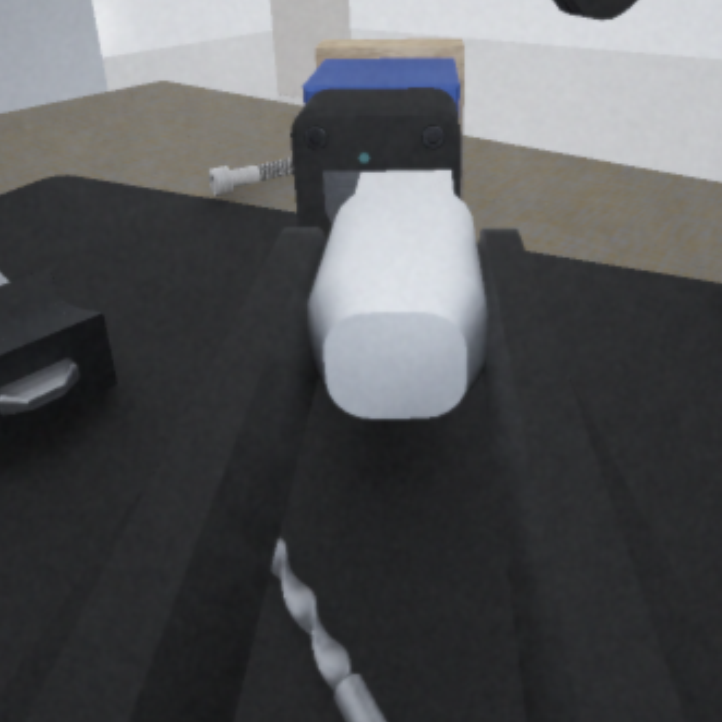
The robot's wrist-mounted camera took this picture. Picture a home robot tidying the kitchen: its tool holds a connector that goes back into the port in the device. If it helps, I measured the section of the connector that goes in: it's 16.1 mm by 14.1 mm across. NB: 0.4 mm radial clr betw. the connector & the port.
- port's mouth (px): [366, 205]
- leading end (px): [407, 207]
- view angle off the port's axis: 24°
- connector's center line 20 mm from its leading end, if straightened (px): [403, 259]
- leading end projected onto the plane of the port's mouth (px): [409, 184]

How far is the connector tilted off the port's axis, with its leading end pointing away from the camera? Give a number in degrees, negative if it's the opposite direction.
0

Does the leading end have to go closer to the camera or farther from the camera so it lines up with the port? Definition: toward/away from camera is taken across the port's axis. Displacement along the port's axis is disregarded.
farther

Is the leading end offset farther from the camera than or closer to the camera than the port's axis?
closer

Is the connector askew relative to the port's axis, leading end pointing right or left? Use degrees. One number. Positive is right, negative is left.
0
